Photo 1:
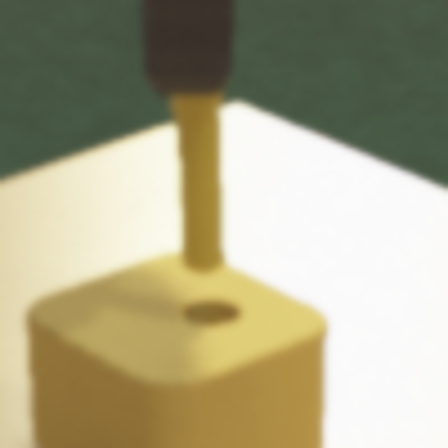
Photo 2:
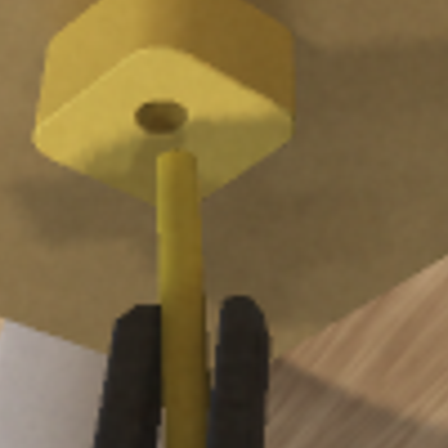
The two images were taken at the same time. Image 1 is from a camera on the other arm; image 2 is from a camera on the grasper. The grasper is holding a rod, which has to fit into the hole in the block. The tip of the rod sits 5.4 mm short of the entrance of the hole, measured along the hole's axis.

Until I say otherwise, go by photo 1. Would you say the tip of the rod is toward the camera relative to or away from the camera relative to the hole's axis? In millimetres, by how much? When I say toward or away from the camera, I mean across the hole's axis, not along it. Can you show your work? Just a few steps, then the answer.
Photo 1: leading end at [204, 266], hole at [210, 312]
Photo 2: leading end at [176, 157], hole at [162, 117]
Let g be the gap along the axis, d the offset away from photo 1's camera, and s the offset to the right in photo 1
s ≈ -0.6 mm
In photo 1 it looks 4.1 mm out along the axis: 0.9 g + 0.43 d = 4.1
In photo 2 it looks 1.8 mm across the axis (right is positive): -0.98 d - 0.21 s = 1.8
Solving: g = 5.4 mm, d = -1.7 mm
=> 1.7 mm toward
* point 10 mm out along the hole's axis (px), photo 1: [210, 211]
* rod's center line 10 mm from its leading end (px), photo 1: [200, 166]
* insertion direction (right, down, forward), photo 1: [0.02, 0.80, 0.59]
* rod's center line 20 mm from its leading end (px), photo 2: [183, 320]
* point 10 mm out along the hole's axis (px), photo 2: [157, 190]
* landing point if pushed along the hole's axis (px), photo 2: [178, 119]
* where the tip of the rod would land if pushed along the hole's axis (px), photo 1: [204, 320]
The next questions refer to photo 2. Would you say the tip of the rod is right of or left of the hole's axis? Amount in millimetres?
1.8 mm right
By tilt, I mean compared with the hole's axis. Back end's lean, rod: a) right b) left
a
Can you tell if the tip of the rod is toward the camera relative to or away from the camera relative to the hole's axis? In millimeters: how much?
0.2 mm away
